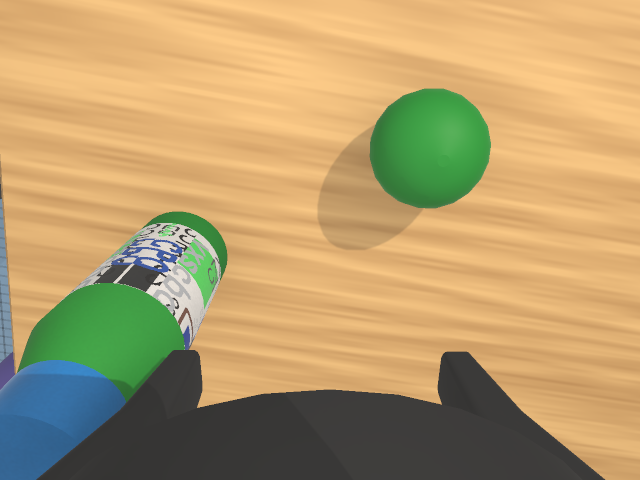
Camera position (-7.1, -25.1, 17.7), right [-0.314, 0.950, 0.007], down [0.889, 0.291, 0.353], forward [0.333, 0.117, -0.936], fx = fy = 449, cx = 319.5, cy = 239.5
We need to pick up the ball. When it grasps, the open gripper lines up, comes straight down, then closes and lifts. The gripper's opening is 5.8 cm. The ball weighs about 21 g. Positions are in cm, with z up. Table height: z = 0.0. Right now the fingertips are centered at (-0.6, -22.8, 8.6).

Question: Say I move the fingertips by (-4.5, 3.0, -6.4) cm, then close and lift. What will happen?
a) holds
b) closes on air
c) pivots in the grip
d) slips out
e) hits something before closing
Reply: a

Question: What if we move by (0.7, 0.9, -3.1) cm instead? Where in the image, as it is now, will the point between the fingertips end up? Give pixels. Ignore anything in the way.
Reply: (338, 334)

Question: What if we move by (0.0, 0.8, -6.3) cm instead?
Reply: (339, 272)
